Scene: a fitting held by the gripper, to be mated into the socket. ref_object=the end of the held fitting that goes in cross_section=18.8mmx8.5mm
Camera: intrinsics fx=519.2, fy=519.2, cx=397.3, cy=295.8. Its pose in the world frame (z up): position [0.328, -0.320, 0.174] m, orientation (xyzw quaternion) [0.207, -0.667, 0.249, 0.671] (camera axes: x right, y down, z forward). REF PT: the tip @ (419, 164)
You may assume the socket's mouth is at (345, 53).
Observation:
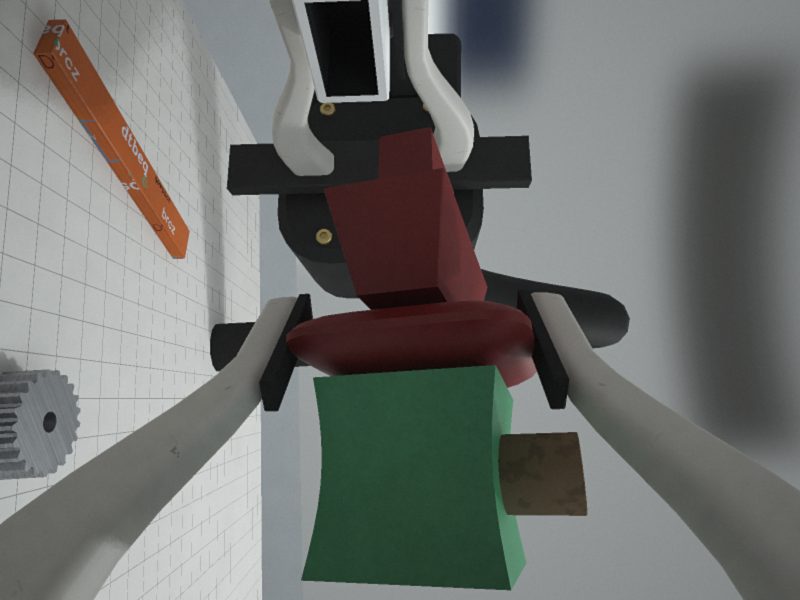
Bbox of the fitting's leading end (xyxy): [381, 127, 452, 194]
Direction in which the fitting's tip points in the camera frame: [0.00, -0.93, 0.36]
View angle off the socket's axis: 42.9 degrees
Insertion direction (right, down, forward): [0.00, -0.93, 0.38]
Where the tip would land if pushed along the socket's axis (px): (417, 79)
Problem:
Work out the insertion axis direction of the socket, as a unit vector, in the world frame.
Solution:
[0.26, -0.96, 0.06]
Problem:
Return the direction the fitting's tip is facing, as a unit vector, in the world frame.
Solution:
[0.28, -0.96, 0.06]
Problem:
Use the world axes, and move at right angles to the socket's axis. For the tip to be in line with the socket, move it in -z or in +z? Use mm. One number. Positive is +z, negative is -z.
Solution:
-13
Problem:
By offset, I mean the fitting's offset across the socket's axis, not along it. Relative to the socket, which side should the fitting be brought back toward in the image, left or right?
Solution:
Left
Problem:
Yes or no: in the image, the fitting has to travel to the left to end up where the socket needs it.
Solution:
Yes
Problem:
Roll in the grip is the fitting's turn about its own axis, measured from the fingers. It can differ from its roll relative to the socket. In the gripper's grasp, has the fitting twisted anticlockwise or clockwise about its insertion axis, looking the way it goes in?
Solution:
Anticlockwise
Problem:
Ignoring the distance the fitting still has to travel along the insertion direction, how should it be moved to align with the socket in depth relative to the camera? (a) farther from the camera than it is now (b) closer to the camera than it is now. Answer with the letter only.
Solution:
b
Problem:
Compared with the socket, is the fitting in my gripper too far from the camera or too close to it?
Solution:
It's too far from the camera.
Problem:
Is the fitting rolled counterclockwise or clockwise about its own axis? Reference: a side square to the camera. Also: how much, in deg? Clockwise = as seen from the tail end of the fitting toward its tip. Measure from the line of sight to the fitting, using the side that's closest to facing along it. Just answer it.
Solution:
Counterclockwise, 13.7 degrees
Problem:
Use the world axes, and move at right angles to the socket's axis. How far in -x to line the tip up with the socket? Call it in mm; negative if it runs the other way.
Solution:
-6
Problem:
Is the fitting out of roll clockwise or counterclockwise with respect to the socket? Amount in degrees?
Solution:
Counterclockwise, 13.9 degrees
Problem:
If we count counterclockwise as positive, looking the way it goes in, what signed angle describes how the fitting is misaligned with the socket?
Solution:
13.9°
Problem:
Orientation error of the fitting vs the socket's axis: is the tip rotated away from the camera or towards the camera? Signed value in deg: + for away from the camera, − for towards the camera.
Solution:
-1.1
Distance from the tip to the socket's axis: 14 mm
